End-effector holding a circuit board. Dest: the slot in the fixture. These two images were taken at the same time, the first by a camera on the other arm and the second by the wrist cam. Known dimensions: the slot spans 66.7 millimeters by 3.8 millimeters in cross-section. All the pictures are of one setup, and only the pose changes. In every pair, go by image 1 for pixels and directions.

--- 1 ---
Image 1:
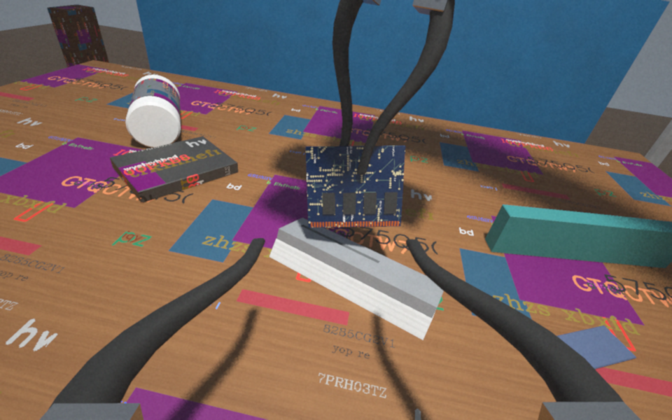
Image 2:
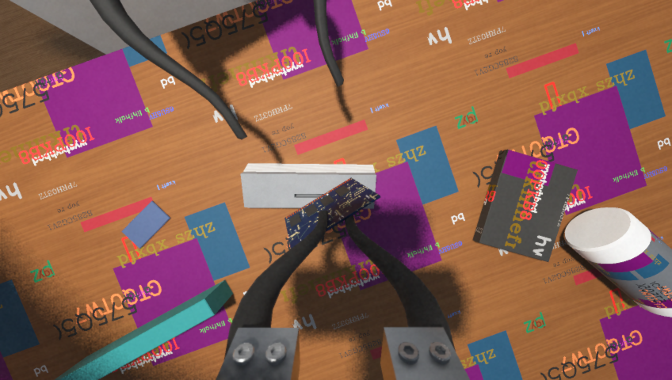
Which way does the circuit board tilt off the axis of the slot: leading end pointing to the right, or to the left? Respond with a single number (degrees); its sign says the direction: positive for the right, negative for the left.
14.9

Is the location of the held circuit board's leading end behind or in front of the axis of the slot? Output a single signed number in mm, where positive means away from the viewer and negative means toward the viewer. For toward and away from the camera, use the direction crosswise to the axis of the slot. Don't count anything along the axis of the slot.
-8.3

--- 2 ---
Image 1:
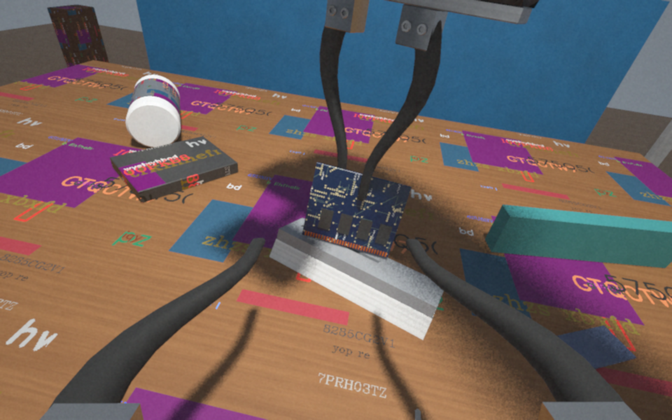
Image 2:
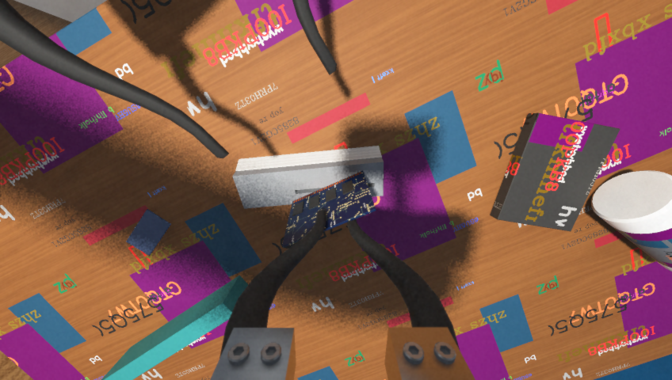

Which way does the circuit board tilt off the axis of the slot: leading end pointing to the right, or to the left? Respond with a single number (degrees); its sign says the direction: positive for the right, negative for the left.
1.2

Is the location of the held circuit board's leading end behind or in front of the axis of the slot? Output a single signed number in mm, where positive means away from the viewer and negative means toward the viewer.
-4.9
